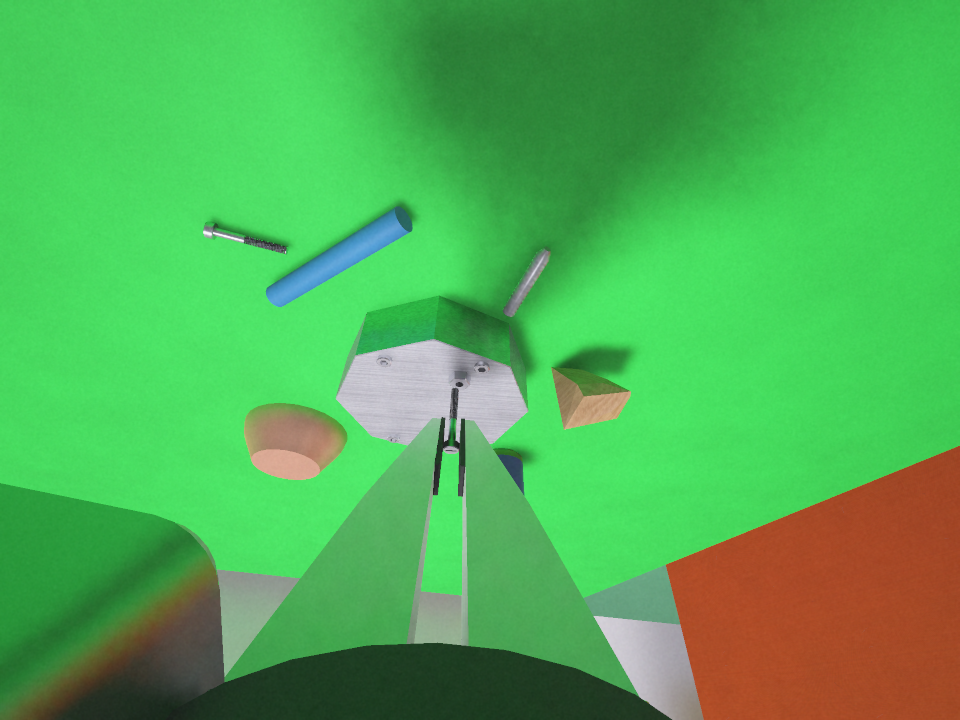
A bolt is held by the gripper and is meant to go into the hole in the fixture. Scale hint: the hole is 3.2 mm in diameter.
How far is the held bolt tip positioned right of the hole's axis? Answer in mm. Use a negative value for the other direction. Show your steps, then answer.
Leading end at (455, 389), hole at (459, 384)
Gap along the axis ≈ 3.4 mm
Pushed straight in, it lands at (455, 382)
Its miss has a component of 3.8 px left
Scale that way ≈ 2.53 px/mm
Offset = 3.8 / 2.53 = 1.5 mm
=> -1.5
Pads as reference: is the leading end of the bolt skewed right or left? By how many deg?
0°
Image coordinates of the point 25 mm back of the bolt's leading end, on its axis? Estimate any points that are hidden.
(451, 446)
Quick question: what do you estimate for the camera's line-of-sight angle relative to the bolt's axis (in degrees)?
53°
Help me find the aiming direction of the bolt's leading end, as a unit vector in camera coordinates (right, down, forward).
[0.02, -0.76, 0.65]
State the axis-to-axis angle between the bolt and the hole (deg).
0°
